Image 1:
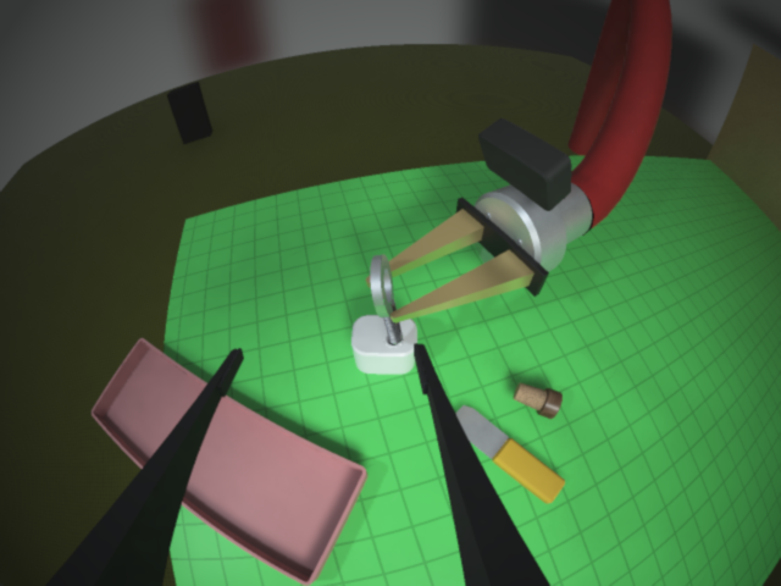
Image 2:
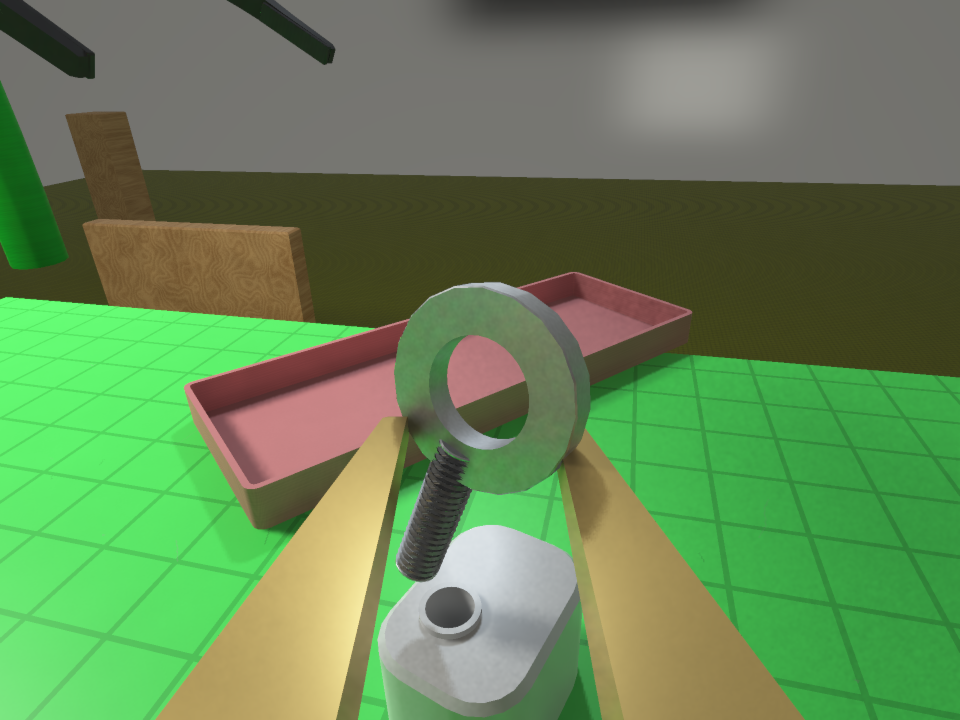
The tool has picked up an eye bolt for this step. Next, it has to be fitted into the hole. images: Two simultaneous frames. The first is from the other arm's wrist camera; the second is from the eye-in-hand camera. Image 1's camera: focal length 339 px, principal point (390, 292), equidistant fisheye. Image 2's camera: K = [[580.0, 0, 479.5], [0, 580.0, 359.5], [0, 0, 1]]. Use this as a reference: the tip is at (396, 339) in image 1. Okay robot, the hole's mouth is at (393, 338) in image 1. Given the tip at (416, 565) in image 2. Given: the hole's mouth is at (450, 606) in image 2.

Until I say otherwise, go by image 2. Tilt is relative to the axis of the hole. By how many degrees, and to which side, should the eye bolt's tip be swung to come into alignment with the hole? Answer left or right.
20 degrees, right
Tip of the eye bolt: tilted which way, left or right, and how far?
20° to the left
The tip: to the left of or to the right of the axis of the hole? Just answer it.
Left
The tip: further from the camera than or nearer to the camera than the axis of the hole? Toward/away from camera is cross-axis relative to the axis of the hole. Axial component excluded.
Further
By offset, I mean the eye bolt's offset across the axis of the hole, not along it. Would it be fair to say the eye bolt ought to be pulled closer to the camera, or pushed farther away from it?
pulled
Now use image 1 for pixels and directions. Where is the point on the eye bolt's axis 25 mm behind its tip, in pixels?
(389, 312)
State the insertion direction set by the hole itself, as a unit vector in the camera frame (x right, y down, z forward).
[0.00, 0.61, 0.79]
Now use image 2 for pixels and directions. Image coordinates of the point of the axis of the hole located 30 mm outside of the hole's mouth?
(443, 501)
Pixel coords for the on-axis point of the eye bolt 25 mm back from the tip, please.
(450, 477)
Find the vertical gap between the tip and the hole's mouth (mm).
10.9
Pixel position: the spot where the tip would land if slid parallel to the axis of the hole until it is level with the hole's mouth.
(420, 600)
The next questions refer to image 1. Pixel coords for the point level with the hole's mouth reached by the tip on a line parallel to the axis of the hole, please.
(396, 346)
